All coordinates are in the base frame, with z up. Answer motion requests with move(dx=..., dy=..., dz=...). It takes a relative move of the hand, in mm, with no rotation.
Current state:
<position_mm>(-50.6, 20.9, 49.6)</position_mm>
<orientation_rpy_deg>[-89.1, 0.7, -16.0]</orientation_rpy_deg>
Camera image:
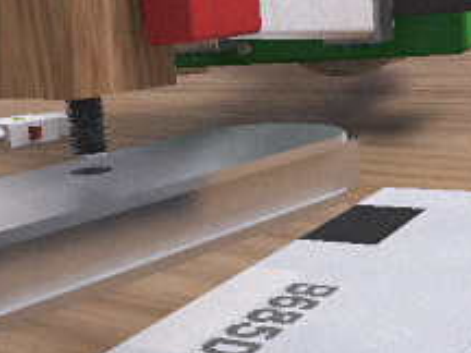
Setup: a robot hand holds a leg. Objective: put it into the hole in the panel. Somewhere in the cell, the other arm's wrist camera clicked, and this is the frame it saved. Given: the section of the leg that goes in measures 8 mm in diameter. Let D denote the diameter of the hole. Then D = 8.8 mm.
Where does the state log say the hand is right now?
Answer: (-50.6, 20.9, 49.6)
